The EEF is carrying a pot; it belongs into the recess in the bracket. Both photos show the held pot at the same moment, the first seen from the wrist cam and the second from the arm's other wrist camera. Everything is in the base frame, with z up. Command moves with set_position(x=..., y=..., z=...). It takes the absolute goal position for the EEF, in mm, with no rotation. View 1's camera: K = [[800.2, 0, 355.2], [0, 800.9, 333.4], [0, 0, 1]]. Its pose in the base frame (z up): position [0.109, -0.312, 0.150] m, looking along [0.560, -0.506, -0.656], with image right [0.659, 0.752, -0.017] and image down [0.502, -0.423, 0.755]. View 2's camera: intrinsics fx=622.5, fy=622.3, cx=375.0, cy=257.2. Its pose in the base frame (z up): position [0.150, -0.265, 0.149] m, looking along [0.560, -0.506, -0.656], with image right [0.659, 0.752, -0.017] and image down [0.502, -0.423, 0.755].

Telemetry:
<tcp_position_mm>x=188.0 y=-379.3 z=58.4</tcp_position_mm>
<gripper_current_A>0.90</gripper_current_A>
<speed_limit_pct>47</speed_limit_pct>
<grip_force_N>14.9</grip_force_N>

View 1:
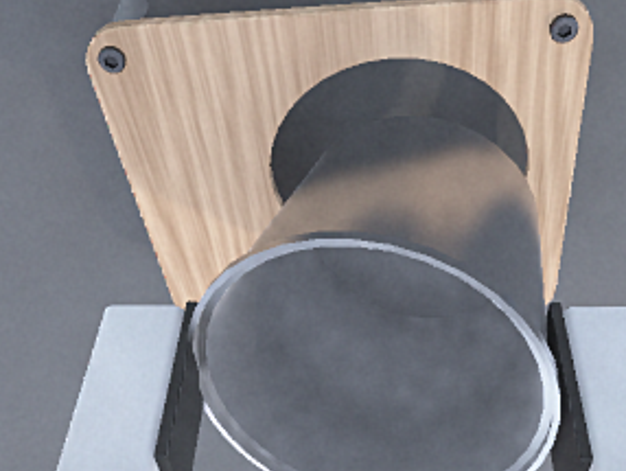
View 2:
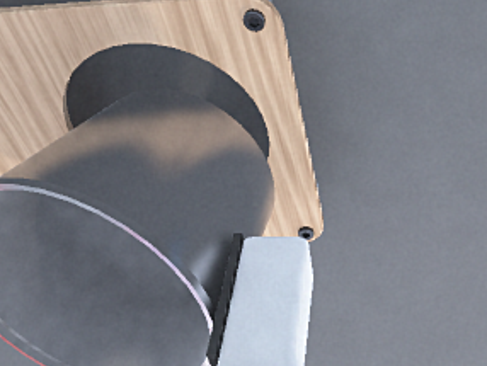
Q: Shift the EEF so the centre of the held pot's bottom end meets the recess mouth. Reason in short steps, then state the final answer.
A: Now at x=188.0 y=-379.3 z=58.4
Move by x=-8.9 y=2.1 z=-6.1
x: 188.0 - 8.9 = 179.1
y: -379.3 + 2.1 = -377.2
z: 58.4 - 6.1 = 52.3
Final answer: set_position(x=179.1, y=-377.2, z=52.3)
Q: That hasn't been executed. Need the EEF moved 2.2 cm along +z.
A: set_position(x=188.0, y=-379.3, z=80.4)
